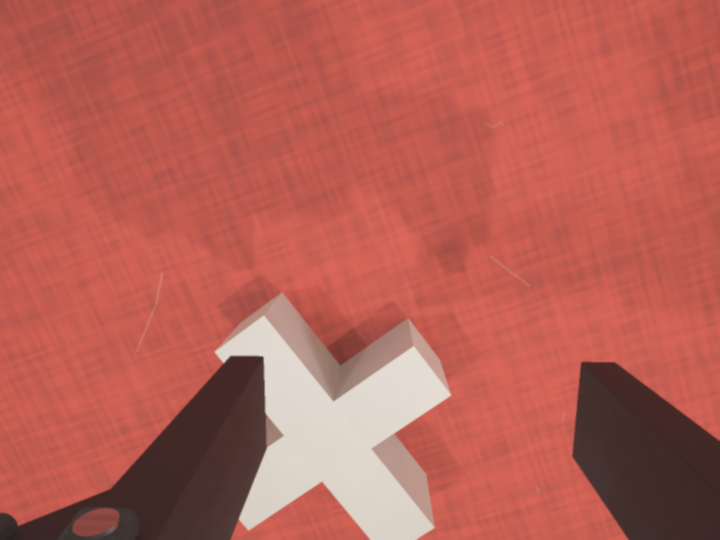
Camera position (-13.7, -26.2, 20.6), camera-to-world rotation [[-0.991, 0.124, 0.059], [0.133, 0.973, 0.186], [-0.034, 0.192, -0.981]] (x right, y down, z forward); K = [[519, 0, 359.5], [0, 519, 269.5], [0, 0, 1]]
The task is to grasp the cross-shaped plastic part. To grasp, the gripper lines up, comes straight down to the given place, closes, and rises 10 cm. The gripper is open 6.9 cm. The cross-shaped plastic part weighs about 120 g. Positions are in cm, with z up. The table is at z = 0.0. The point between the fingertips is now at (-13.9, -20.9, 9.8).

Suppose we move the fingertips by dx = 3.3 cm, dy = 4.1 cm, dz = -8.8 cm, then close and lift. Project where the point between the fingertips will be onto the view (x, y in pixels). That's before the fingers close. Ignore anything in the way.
(332, 412)

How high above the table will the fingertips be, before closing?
1.1 cm

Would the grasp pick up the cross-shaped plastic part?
Yes
